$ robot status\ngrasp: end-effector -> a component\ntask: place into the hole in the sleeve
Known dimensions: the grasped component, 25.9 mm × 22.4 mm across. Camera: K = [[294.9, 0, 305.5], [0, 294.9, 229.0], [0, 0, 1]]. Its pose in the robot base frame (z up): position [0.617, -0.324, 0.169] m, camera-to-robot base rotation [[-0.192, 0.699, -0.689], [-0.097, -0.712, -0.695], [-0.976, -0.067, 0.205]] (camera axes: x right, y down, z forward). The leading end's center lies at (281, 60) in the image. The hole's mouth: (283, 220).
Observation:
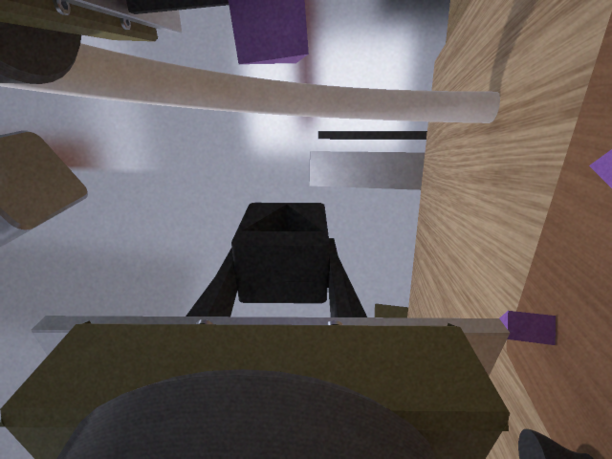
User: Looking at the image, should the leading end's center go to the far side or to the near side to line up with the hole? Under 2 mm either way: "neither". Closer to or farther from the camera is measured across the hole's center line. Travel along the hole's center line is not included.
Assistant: near side
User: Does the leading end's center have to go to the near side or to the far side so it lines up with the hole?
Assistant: near side
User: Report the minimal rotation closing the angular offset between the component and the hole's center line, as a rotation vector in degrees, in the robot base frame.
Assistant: [-5, -2, -2]
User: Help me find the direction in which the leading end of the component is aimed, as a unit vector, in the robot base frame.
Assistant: [0.33, -0.94, -0.06]
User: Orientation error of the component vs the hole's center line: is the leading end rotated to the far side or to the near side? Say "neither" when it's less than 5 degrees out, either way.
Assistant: neither
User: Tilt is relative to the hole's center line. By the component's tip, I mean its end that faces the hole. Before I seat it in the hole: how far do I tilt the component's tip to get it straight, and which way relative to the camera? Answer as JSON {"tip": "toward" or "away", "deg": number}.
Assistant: {"tip": "away", "deg": 3}
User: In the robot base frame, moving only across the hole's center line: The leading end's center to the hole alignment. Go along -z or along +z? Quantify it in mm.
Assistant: 1.9 mm -z
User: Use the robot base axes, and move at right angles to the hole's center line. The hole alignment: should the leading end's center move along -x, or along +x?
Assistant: +x
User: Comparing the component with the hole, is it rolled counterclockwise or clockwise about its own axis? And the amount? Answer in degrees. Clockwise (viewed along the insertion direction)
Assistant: 19 degrees clockwise
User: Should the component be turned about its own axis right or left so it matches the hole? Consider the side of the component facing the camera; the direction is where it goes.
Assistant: right
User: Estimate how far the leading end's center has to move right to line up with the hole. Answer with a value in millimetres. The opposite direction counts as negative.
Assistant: -1.0
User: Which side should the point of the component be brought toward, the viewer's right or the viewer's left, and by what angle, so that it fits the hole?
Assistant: The viewer's left, 5°
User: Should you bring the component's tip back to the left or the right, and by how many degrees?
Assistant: The left, 5°
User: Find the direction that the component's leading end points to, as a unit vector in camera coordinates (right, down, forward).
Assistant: [0.09, 0.91, 0.41]
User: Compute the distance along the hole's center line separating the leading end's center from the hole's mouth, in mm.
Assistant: 58.4
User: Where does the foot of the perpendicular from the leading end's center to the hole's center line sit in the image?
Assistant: (278, 59)
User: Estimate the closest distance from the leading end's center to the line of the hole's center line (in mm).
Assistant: 9.8
